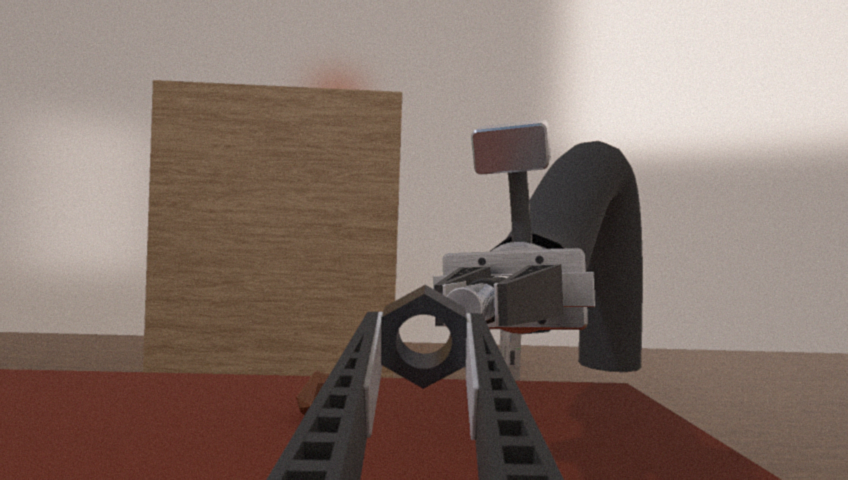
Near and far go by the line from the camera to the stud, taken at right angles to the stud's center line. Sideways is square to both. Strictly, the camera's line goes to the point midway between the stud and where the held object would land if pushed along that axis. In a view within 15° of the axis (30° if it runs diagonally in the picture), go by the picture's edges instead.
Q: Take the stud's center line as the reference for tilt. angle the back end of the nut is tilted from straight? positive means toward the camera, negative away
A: +14°

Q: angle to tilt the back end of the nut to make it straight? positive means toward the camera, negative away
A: -14°

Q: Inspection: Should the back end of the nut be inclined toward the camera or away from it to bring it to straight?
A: The back end should be inclined 14° away from the camera.

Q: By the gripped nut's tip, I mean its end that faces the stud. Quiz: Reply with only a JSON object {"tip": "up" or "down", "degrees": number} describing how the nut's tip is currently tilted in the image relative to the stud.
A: {"tip": "up", "degrees": 15}

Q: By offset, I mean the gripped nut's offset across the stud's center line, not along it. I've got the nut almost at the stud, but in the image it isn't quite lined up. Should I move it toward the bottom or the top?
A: top

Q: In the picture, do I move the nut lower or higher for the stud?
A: Move it higher in the picture.

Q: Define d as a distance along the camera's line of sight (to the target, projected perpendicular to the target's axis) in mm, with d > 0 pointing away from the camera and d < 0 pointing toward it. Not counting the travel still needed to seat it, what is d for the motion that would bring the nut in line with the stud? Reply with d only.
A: -5.4

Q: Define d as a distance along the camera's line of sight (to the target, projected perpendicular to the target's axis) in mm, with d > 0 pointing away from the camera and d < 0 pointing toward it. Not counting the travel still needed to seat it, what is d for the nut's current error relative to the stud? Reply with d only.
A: 5.4
